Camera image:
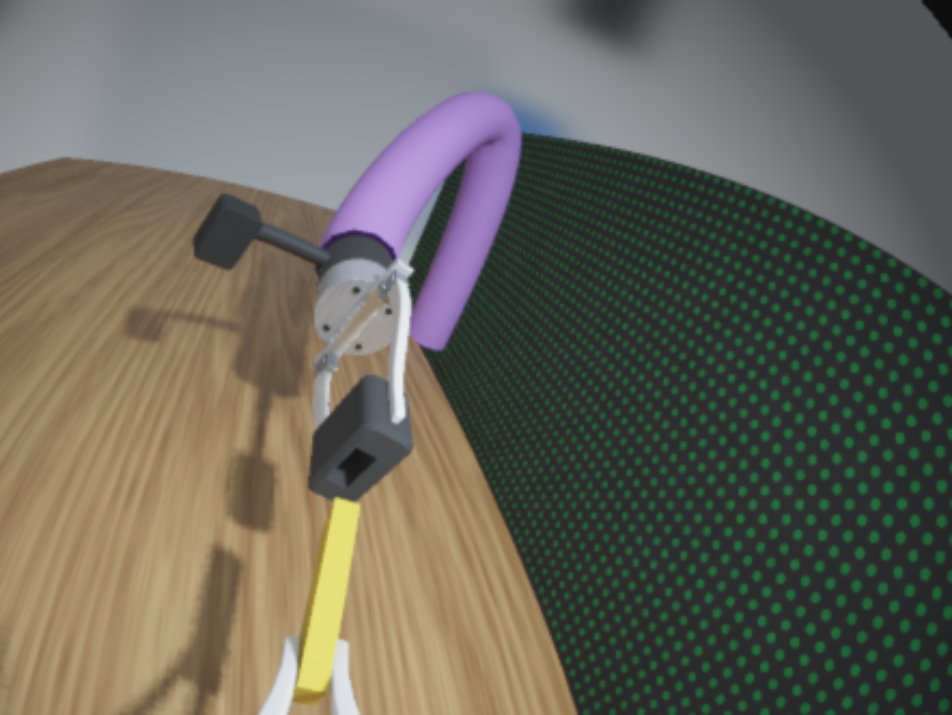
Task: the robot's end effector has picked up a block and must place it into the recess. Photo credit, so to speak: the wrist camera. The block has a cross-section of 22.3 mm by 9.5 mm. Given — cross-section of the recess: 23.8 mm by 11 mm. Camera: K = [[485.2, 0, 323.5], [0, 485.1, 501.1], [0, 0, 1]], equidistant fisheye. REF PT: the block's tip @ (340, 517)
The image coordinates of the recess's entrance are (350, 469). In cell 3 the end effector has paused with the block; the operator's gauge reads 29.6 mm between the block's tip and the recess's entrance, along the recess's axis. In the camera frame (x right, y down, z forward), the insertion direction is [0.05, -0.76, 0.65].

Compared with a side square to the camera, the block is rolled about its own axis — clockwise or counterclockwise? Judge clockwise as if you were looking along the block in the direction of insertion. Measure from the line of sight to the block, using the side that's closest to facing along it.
clockwise
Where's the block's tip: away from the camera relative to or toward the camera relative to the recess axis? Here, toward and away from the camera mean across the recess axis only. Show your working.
Tip at (340, 517), recess at (350, 469)
Gap along the axis ≈ 29.6 mm
Pushed straight in, it lands at (342, 463)
Its miss has a component of 5.9 px toward the camera
Scale that way ≈ 1.63 px/mm
Offset = 5.9 / 1.63 = 3.6 mm
So: toward
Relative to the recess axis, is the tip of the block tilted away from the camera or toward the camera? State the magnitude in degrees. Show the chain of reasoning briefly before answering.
If it were straight, the block would be seen about 51° from end-on
It's seen about 55° from end-on
Its rear end leans 55 - 51 = 4° away from the camera, so its tip points toward the camera
So: toward, 4°
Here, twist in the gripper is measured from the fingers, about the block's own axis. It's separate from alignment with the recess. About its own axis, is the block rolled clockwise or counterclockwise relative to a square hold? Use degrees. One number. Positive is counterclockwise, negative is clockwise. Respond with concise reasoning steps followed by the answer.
Across its tip, its midline runs from (328, 513) to (352, 520)
Square in the fingers, that would run from (328, 515) to (352, 519)
So it's rolled about 11° clockwise
So: -11
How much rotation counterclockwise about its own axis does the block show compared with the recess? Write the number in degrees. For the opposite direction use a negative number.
20
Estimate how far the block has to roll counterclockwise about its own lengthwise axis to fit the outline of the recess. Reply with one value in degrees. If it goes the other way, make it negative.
-20
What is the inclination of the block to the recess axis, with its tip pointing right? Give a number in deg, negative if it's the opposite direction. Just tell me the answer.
7
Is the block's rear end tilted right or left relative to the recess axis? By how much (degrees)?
left, 7°
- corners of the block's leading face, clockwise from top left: (335, 497), (360, 504), (344, 534), (322, 528)
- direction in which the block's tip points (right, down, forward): [0.17, -0.79, 0.60]
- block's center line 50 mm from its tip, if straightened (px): (335, 635)
